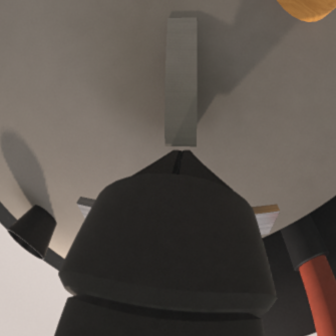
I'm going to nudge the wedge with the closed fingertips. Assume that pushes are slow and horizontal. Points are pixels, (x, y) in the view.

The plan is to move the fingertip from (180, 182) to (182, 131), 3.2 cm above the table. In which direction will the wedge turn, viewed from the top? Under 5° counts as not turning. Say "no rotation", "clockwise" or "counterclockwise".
no rotation
